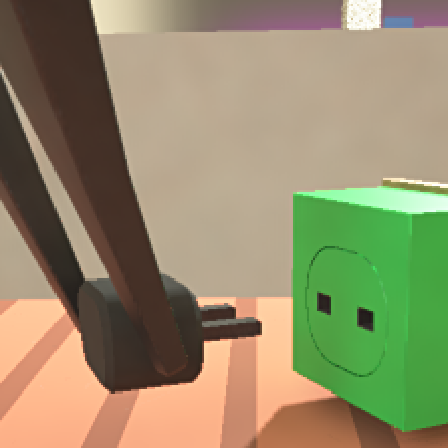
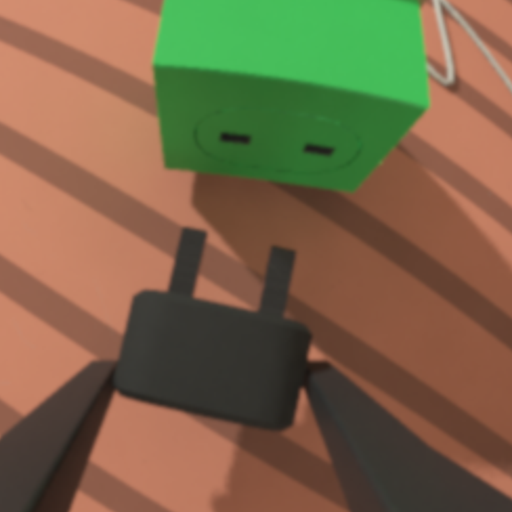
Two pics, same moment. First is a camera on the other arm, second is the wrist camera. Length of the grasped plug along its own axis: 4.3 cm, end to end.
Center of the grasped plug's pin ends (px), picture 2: (239, 239)
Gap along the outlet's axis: 2.7 cm
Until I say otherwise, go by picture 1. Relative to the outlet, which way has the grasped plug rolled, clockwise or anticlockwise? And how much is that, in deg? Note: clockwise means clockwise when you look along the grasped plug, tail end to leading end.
2.3° anticlockwise
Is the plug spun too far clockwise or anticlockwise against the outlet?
anticlockwise
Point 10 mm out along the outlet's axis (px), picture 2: (275, 178)
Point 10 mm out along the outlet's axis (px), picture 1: (312, 314)
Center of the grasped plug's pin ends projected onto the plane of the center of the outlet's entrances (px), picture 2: (248, 141)
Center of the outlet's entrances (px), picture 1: (343, 310)
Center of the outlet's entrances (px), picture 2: (277, 143)
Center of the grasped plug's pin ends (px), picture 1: (245, 318)
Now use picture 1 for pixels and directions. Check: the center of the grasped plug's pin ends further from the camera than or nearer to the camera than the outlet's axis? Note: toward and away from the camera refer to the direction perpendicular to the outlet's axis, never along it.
Further
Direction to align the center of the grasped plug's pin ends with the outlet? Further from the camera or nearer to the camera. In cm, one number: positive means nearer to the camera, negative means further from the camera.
0.7
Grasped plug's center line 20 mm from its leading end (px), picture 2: (222, 318)
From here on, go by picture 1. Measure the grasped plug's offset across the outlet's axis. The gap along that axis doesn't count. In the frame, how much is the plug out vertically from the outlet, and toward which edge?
1 mm, toward the top edge
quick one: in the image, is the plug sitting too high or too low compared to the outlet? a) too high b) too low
a
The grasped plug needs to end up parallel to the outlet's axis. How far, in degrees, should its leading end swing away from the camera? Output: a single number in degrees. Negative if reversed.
6.8
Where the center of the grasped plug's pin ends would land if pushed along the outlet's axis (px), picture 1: (329, 307)
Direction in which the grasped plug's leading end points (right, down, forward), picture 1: [0.95, -0.11, 0.29]
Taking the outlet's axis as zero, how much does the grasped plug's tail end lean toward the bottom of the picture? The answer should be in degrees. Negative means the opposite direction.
-0.9
